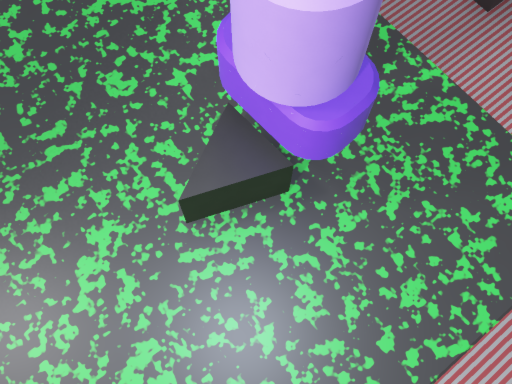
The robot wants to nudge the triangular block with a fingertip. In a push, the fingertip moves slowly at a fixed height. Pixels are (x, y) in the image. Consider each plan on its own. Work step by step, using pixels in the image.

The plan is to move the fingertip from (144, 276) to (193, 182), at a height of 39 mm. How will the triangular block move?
Center of mass: (234, 169)
Looking along the push, its line passes 16 mm left of the center of mass.
Pushing on the left turns it clockwise.
Answer: It slides, and turns clockwise by about 10° (seen from above).

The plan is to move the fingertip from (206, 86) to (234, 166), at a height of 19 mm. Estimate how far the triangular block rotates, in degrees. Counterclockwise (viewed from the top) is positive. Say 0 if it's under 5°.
Center of mass: (234, 169)
Looking along the push, its line passes 1 mm left of the center of mass.
The fingertip meets that side 48° from head-on, so it slides along it, and the force ends up left of the center of mass.
That turns it clockwise.
Answer: -51

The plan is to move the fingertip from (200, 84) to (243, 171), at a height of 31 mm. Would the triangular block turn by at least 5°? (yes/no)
Center of mass: (234, 169)
Looking along the push, its line passes 3 mm left of the center of mass.
The fingertip meets that side 42° from head-on, so it slides along it, and the force ends up left of the center of mass.
That turns it clockwise.
Answer: yes
